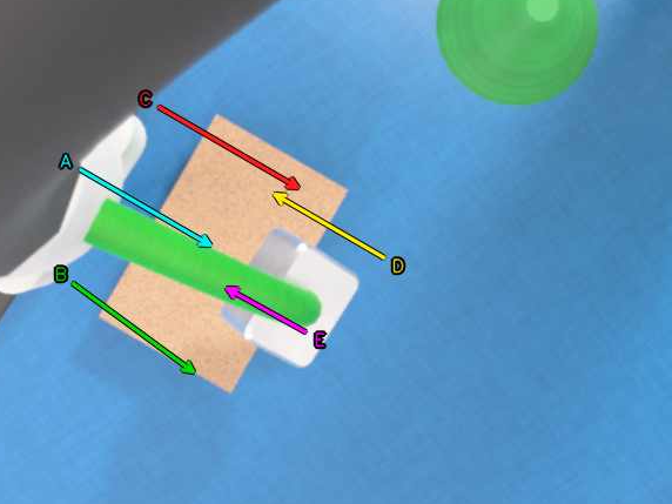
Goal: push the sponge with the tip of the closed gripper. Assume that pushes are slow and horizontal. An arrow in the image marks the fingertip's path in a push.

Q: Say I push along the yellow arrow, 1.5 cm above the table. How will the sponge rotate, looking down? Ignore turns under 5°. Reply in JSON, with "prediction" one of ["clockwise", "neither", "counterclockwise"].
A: {"prediction": "counterclockwise"}
